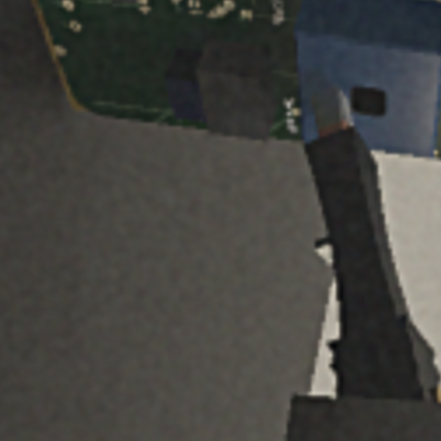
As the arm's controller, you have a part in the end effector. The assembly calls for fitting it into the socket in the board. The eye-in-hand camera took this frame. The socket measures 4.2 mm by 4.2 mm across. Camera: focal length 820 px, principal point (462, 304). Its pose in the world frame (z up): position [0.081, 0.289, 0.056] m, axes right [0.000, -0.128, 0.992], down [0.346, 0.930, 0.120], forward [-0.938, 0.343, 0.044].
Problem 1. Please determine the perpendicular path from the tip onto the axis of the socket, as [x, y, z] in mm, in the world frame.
[-1.3, 1.8, 4.2]

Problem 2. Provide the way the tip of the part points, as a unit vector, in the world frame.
[-0.73, -0.60, -0.31]

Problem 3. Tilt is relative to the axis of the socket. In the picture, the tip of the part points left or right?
left

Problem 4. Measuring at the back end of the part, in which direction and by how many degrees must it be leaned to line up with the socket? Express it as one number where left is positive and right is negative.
+18.8°

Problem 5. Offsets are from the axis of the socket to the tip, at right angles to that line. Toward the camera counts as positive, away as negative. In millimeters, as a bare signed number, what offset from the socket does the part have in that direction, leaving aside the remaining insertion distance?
1.5

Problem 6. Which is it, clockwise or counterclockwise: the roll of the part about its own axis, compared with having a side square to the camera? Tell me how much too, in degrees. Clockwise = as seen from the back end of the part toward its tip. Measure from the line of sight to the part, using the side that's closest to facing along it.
Can't tell exactly from this view: somewhere between 1.0° clockwise and 35.0° counterclockwise. I'd look again from closer, or from another side.

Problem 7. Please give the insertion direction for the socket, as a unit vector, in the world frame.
[-0.82, -0.57, 0.00]

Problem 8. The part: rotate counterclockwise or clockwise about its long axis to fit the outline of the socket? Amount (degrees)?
Can't tell exactly from this view: probably between 47.0° clockwise and 11.0° clockwise. I'd look again from closer, or from another side.

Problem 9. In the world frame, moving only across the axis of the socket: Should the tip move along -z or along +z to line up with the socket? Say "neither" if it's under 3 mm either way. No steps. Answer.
+z

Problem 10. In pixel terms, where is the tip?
(329, 99)

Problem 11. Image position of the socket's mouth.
(368, 101)

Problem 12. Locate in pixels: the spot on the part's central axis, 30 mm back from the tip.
(376, 317)

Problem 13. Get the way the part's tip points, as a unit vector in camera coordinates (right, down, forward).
[-0.23, -0.85, 0.47]

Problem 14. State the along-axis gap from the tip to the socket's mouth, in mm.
2.9 mm

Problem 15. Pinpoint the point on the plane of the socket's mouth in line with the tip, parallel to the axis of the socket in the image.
(333, 82)

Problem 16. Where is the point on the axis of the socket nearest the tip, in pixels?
(364, 118)

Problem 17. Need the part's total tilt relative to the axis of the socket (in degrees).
18.8°
